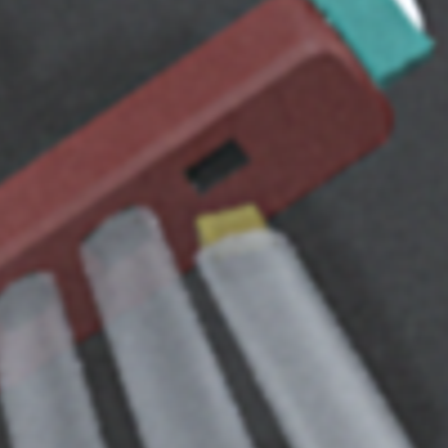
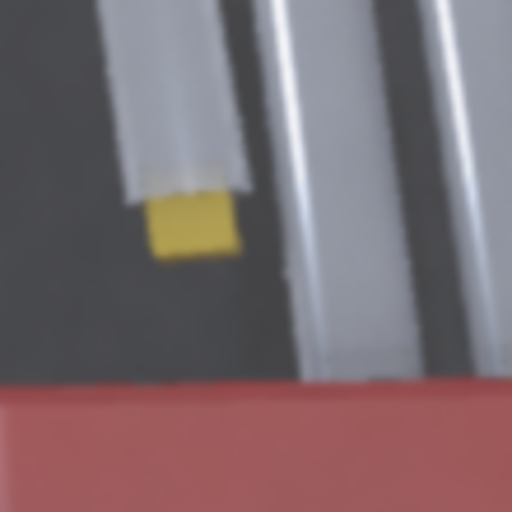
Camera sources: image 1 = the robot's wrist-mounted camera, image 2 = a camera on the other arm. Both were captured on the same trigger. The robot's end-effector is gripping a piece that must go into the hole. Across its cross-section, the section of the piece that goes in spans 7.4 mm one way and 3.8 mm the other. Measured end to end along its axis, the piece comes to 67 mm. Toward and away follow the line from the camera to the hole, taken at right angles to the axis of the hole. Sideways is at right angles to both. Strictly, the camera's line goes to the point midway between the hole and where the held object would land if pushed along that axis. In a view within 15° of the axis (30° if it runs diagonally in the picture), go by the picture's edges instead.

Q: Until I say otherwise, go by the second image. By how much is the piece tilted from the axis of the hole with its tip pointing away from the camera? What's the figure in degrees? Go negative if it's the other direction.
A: -7

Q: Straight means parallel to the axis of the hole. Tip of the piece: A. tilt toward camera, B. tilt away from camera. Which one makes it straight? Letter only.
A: B

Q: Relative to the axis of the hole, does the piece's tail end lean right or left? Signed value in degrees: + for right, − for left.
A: -3

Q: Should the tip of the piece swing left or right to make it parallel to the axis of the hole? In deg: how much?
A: left, 3°

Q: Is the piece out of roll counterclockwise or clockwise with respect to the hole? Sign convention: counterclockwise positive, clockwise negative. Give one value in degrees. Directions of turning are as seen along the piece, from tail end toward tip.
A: -26

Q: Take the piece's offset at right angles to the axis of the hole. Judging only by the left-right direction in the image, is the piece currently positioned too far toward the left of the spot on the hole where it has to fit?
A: No

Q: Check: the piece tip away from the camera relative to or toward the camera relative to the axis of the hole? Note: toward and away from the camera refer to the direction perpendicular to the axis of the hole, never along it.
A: away

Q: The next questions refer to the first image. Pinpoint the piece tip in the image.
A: [225, 223]

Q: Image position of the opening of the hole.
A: [216, 166]

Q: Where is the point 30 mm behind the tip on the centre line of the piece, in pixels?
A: [317, 388]

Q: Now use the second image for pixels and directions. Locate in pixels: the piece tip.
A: [197, 255]

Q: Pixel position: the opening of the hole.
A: [187, 384]

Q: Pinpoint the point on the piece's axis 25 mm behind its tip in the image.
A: [157, 3]

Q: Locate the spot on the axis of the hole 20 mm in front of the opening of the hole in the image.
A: [164, 163]

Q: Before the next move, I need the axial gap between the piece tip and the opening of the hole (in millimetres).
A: 11 mm

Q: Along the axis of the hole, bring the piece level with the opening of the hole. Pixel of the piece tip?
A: [211, 383]

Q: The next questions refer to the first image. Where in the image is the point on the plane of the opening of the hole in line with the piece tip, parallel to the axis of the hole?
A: [203, 179]
